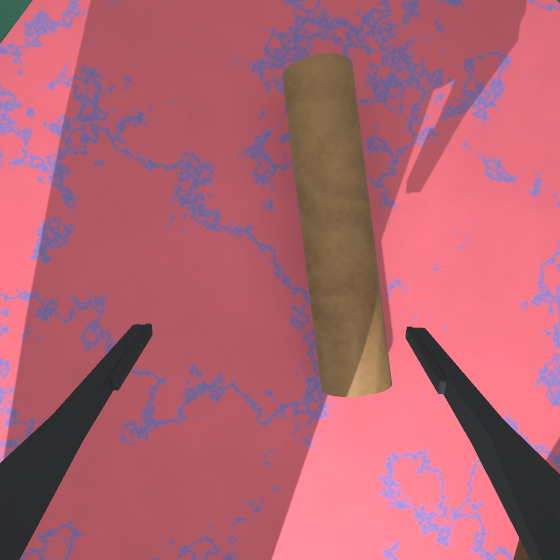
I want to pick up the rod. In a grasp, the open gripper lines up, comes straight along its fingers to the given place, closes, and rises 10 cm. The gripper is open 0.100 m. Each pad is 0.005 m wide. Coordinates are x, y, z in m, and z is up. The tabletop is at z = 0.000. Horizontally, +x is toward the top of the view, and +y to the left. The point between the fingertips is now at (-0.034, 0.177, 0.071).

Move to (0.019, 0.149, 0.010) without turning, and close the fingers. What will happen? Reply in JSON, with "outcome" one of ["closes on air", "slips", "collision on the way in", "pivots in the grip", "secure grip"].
{"outcome": "secure grip"}

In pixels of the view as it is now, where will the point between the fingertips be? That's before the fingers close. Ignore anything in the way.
(332, 217)

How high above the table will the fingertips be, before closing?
0.010 m

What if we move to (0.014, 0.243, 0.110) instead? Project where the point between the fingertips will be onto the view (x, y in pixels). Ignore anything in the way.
(60, 185)

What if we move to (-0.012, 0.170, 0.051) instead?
(295, 275)
